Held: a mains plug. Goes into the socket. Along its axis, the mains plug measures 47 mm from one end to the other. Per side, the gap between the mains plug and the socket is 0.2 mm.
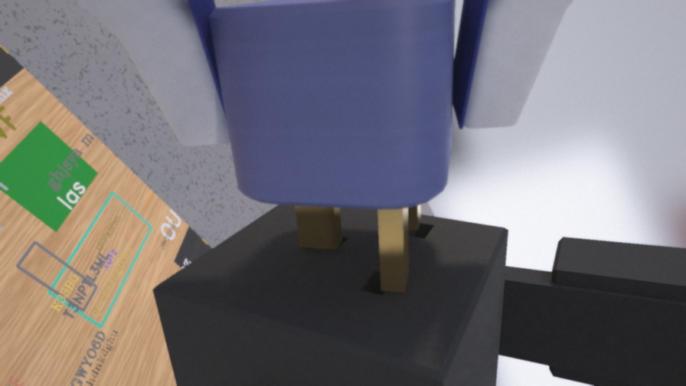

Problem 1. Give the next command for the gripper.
Turn the mains plug 14° clockwise, as seen from its rear end. Shift the mains plug 2.0 mm away from the camera. Then guide it straight in.
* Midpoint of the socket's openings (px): x=358, y=245
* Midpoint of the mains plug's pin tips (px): x=356, y=247
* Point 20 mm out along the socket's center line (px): x=353, y=152
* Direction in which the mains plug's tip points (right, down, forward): [0.07, 0.91, 0.40]
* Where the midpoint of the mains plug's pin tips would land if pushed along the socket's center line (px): x=356, y=249
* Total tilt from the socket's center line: 2°
